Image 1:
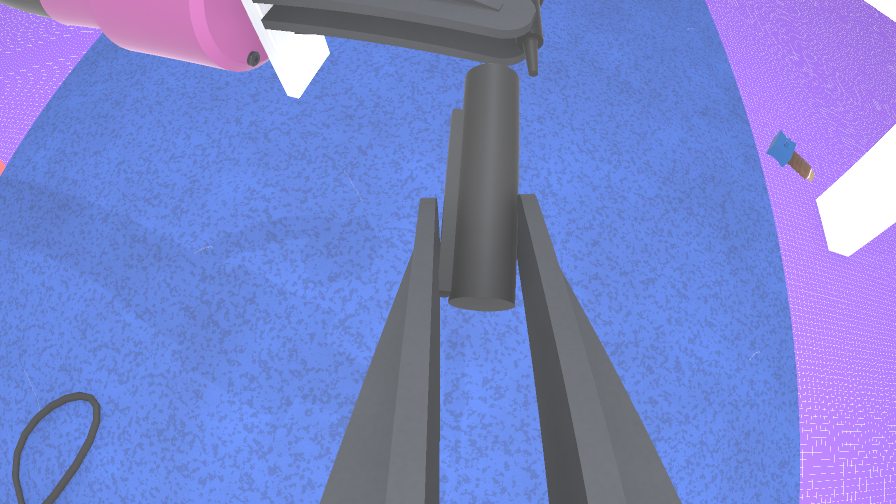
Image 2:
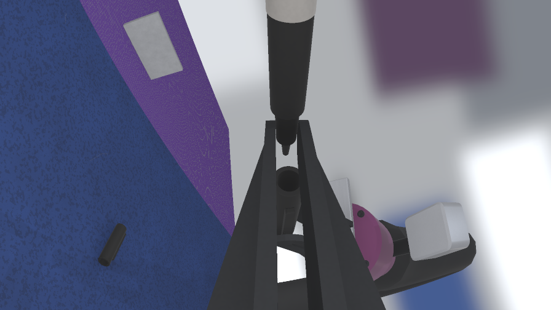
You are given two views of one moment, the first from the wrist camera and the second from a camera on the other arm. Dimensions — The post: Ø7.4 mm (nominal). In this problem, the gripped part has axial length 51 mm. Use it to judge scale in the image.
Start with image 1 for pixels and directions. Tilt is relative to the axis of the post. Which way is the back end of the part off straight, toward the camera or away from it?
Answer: Away from the camera, by 1.7°.
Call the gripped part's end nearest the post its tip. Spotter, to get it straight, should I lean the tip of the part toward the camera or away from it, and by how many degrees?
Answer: Away from the camera, 1.7°
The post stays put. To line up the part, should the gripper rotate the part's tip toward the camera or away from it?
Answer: Rotate the tip 1.7° away from the camera.
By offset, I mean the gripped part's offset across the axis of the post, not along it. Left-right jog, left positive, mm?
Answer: -9.4 mm
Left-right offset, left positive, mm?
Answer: 9.4 mm
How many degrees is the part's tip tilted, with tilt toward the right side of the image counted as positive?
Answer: 3.4°
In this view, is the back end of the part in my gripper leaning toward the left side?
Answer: Yes
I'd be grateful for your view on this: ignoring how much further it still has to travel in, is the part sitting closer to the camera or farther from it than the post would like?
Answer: closer
